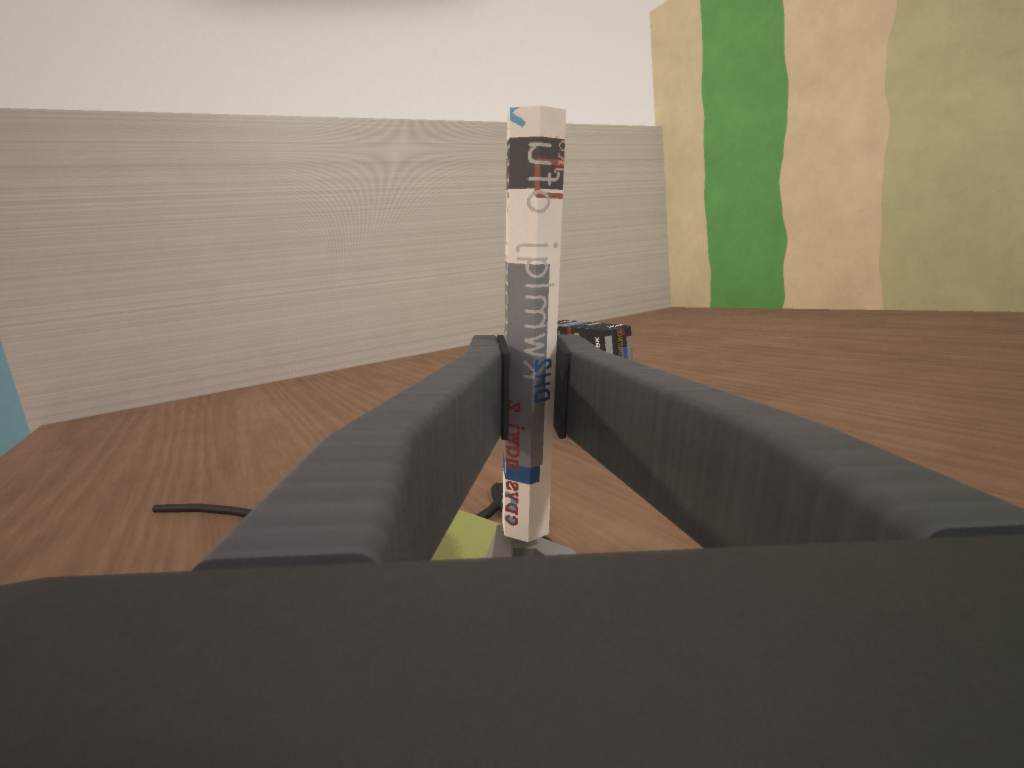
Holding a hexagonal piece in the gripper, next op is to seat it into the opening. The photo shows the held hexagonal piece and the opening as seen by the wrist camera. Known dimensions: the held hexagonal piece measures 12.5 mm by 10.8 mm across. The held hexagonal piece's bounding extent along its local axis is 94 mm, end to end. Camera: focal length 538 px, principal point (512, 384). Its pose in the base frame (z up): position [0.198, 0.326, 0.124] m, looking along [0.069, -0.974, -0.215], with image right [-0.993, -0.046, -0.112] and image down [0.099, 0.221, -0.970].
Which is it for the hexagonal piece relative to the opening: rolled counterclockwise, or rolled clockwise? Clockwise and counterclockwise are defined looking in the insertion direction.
counterclockwise

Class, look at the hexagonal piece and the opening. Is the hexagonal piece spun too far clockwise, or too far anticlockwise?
anticlockwise

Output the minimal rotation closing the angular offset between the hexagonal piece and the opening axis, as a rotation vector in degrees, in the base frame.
[4, -18, 2]

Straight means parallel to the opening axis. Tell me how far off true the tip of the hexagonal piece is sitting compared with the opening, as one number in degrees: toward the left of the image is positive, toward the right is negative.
-17°

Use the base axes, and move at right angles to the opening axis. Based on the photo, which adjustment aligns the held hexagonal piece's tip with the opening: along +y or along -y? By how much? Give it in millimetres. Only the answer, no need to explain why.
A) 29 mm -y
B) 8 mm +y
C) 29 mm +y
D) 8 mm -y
B

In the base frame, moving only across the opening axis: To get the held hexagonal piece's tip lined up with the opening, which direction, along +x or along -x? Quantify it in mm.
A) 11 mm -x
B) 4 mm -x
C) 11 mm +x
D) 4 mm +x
B

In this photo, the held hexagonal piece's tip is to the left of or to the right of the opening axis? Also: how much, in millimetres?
left, 5 mm

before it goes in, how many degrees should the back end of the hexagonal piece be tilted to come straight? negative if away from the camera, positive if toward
-8°

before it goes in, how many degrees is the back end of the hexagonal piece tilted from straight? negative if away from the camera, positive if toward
+8°

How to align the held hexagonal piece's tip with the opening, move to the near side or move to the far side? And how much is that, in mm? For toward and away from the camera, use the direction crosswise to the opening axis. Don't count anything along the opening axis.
near side, 8 mm

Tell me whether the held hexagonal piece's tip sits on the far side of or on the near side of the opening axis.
far side
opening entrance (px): (536, 560)
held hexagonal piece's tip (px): (525, 527)
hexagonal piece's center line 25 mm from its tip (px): (527, 434)
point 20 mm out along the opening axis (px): (566, 486)
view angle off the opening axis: 61°
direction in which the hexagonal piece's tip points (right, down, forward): [-0.02, 0.95, 0.30]
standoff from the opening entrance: 3 mm
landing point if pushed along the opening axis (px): (521, 537)
